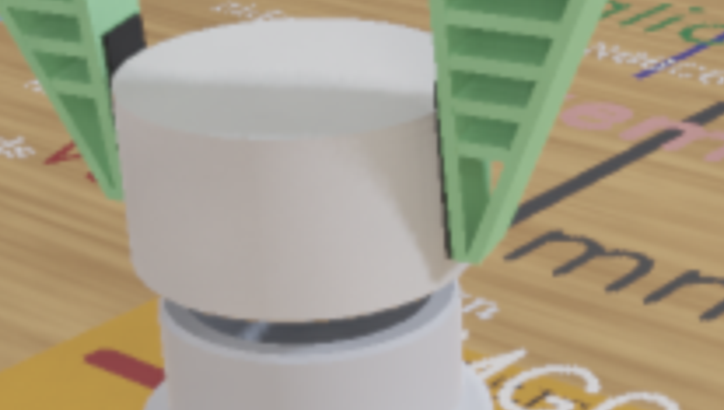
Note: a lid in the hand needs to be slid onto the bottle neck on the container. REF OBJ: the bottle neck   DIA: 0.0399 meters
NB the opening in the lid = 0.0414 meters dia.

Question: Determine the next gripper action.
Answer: It's lined up and straight, so push it straight on.
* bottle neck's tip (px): (310, 289)
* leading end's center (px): (307, 245)
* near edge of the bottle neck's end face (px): (314, 354)
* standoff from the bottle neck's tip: 6 mm
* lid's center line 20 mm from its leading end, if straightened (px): (297, 100)
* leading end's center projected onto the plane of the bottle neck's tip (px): (310, 289)
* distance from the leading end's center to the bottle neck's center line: 0 mm
